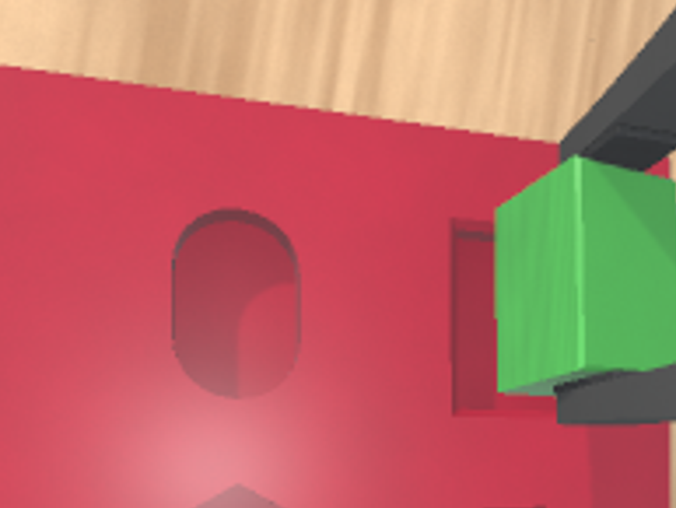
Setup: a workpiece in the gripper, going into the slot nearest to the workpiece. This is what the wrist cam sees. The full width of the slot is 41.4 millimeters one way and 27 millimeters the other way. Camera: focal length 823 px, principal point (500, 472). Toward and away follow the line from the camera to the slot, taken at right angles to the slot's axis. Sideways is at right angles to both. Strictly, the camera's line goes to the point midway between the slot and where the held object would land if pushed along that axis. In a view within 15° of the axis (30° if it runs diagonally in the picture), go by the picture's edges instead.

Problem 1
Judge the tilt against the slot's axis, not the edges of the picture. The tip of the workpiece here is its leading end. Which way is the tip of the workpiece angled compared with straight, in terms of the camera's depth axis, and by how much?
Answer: Toward the camera, 10°
